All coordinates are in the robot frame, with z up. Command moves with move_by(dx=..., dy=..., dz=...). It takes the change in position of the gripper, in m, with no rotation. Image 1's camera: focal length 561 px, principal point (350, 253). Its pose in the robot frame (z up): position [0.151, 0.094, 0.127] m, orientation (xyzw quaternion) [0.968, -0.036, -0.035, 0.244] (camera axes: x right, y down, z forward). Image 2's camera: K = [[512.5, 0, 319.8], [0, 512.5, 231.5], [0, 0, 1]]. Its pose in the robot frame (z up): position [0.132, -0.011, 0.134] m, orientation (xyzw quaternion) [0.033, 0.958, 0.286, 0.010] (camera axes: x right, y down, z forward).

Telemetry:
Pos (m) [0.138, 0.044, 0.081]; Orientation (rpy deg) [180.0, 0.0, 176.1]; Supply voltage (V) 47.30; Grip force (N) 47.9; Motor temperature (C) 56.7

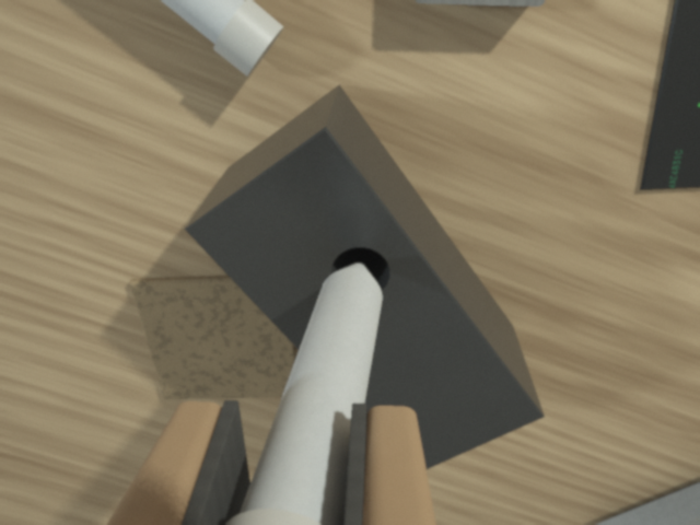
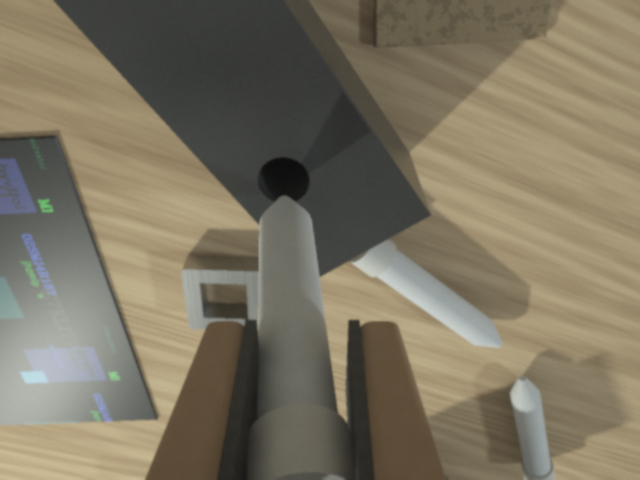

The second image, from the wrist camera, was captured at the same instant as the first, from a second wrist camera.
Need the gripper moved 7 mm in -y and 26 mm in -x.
move_by(dx=-0.026, dy=-0.007, dz=0.000)
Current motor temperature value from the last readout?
56.7 C
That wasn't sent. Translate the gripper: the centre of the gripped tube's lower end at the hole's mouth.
move_by(dx=0.000, dy=-0.003, dz=-0.004)
